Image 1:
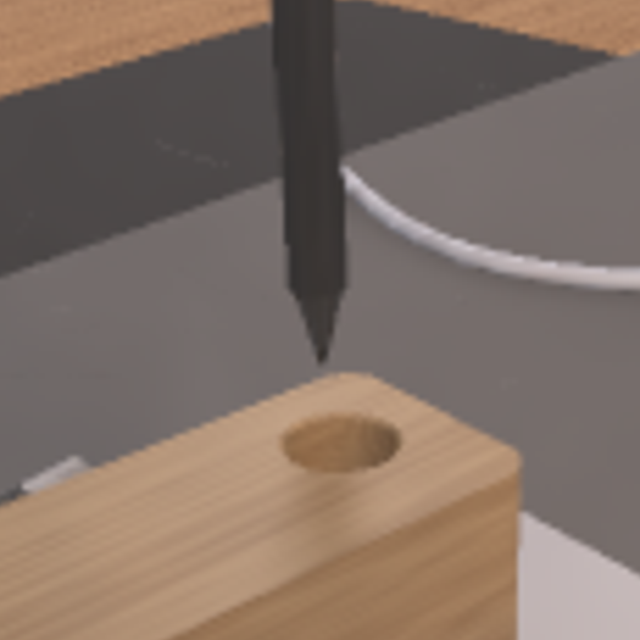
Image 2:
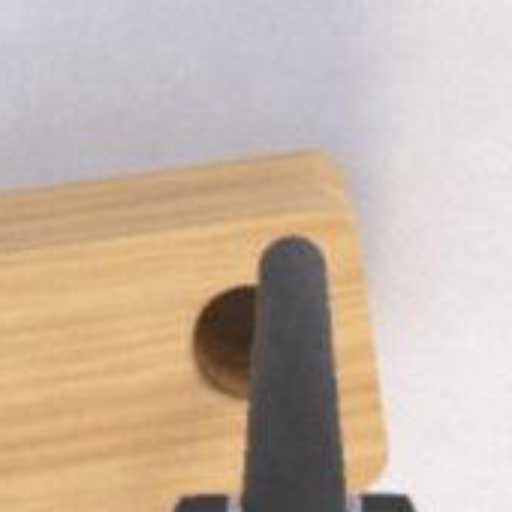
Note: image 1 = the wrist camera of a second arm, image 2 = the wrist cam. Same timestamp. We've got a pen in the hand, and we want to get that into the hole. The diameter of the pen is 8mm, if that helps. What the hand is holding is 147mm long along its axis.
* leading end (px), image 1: [322, 364]
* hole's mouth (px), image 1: [340, 441]
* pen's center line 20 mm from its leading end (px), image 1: [314, 225]
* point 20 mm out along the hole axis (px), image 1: [336, 299]
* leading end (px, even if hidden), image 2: [292, 252]
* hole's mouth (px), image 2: [251, 344]
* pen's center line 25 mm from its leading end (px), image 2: [292, 291]
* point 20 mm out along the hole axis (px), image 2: [250, 384]
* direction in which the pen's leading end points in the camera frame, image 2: [0.01, -0.12, 0.99]
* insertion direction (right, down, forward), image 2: [0.00, -0.14, 0.99]
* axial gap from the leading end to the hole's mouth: 4.5 mm
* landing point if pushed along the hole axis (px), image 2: [291, 245]
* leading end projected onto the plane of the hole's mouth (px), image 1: [323, 394]

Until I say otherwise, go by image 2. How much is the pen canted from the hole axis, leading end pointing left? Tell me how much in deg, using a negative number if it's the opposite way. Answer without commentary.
-1

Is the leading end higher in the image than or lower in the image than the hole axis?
higher

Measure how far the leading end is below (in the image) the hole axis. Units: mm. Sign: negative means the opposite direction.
-12.5

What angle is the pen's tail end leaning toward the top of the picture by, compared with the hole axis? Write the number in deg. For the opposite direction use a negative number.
1

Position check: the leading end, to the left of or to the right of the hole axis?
right

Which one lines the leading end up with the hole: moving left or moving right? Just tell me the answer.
left

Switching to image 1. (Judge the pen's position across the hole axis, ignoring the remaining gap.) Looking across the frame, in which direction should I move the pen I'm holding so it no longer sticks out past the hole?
To the right.

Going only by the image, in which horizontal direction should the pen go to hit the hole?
Rightward
